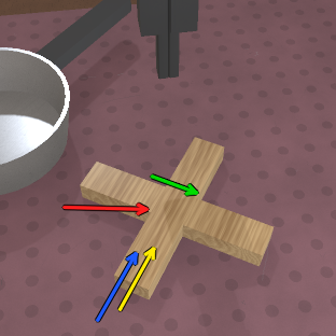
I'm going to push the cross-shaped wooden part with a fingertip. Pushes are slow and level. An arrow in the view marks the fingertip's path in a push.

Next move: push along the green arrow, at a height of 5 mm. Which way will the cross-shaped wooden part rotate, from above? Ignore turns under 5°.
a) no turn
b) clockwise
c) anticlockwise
b
